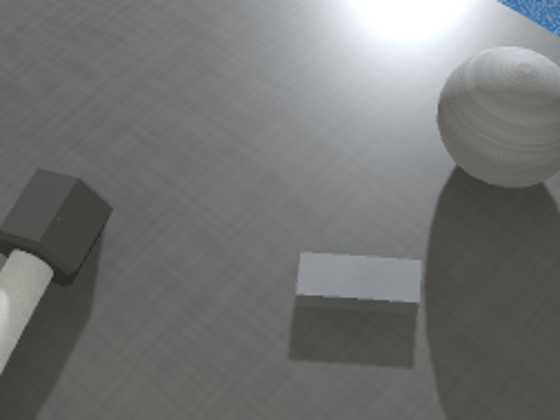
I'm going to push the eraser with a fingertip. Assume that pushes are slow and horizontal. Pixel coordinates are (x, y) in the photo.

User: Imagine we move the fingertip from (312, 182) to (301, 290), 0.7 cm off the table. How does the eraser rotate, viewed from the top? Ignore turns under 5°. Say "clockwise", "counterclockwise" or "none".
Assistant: counterclockwise
